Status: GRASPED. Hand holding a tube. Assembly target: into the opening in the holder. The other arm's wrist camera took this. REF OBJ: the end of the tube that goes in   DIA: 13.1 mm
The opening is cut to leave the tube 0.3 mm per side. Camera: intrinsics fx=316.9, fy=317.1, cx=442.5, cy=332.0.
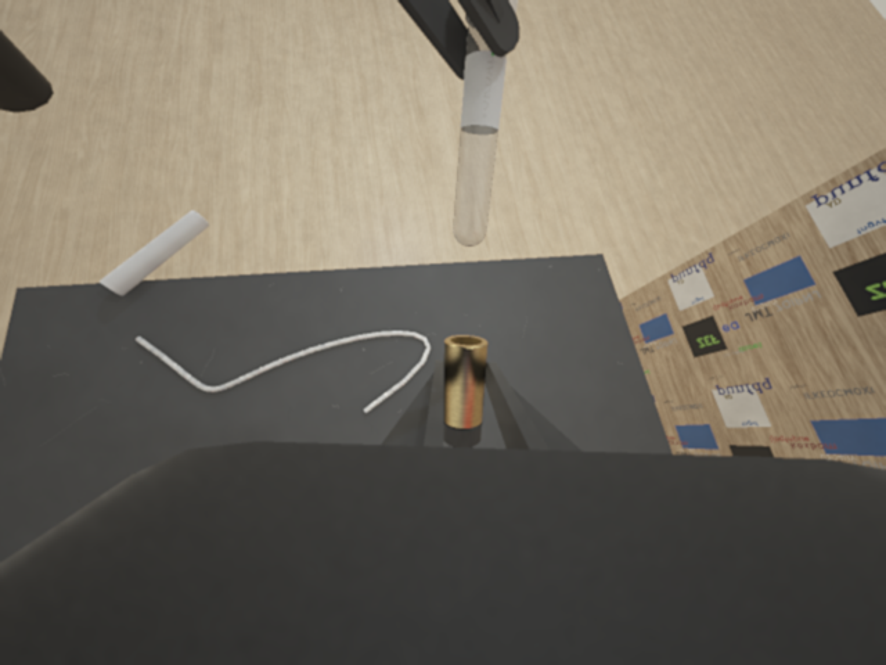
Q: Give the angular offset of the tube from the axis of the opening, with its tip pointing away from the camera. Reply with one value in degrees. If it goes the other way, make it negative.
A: 6
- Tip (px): [468, 246]

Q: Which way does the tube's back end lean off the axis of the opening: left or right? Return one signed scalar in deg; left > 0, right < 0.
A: -3

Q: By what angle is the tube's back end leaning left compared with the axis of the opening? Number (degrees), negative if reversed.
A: -3
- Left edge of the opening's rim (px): [450, 339]
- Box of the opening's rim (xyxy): [450, 336, 482, 345]
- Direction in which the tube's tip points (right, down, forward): [-0.07, 0.93, 0.35]
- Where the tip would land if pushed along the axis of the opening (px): [463, 341]
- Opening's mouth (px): [466, 340]
